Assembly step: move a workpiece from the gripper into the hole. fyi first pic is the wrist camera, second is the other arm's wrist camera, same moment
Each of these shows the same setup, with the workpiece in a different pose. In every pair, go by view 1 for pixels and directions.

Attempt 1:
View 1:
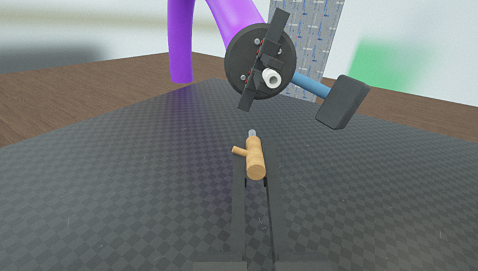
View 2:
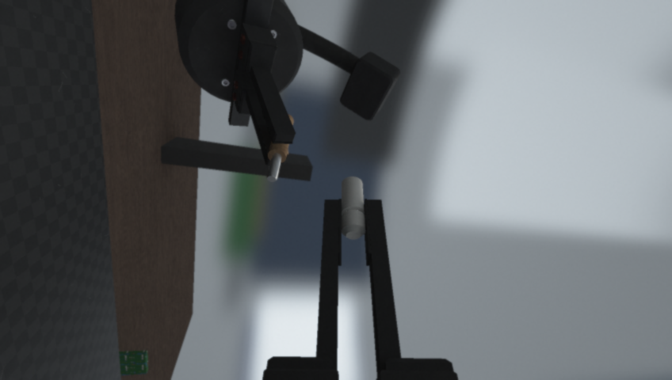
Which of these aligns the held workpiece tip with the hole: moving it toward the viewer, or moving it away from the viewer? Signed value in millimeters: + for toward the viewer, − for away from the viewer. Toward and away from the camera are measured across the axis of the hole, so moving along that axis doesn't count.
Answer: +25.5
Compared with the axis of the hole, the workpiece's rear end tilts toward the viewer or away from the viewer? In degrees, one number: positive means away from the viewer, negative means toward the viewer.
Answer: 0

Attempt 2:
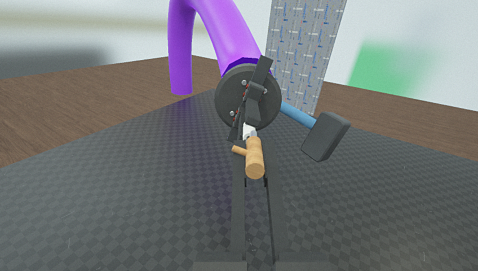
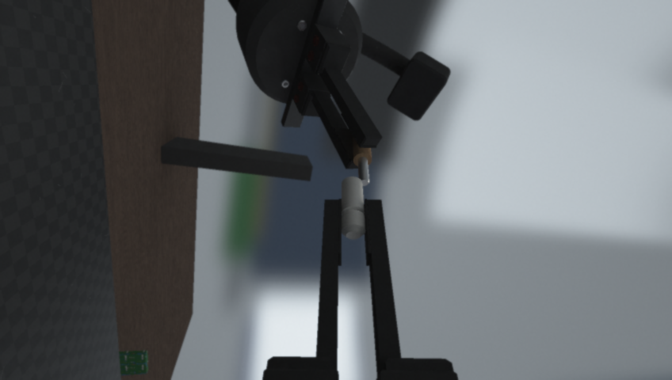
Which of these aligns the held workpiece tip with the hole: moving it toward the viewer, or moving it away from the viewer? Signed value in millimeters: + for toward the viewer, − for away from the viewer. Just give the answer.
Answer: -4.2
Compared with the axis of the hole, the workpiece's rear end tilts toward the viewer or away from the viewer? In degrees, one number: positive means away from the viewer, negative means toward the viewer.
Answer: -1

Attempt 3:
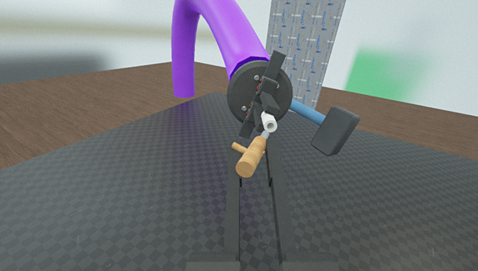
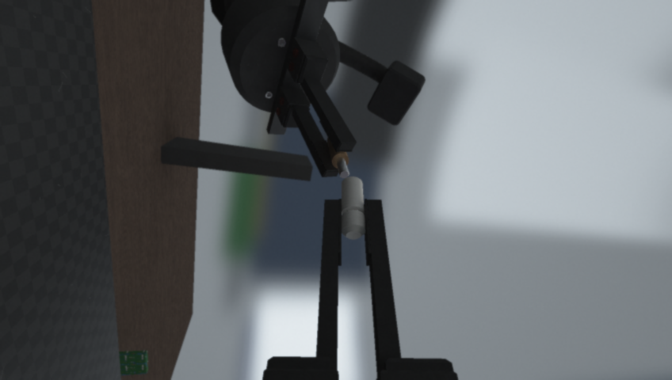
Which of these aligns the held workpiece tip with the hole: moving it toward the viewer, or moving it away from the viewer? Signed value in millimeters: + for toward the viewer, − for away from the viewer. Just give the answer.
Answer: +0.4
